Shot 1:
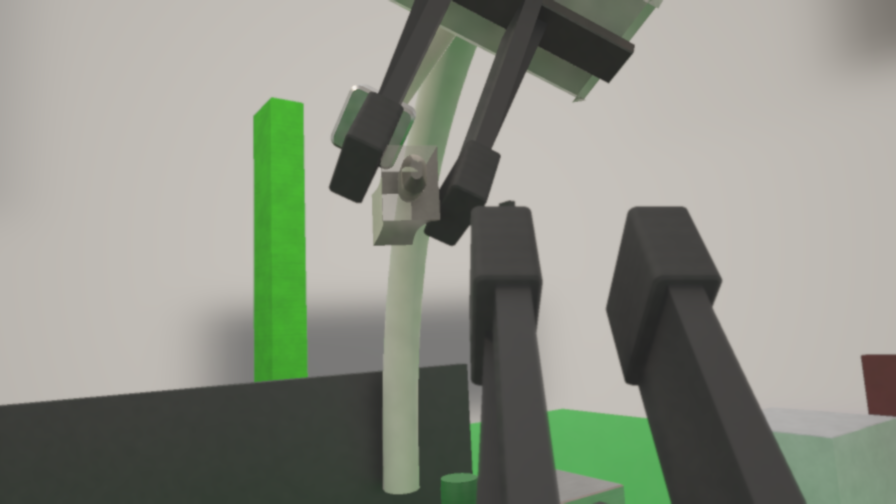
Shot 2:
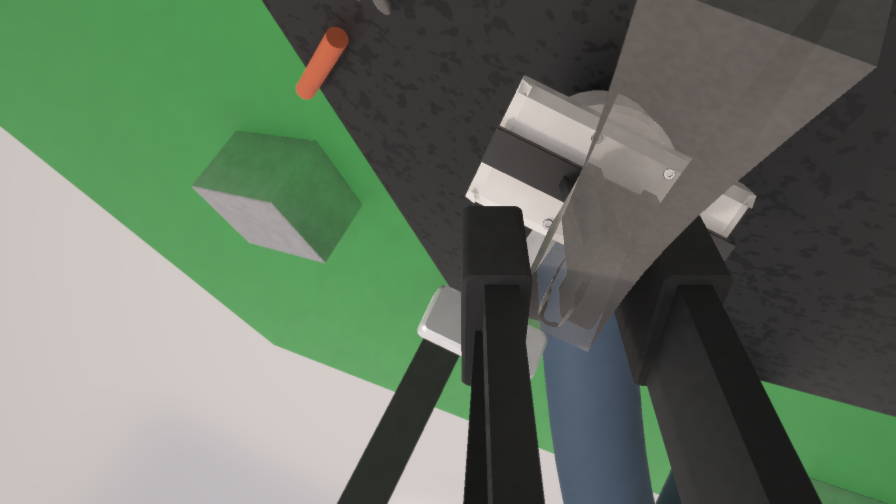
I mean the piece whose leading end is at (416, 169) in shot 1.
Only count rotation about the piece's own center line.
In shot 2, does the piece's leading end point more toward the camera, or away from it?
Away
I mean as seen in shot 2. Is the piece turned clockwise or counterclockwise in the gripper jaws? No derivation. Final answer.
Clockwise
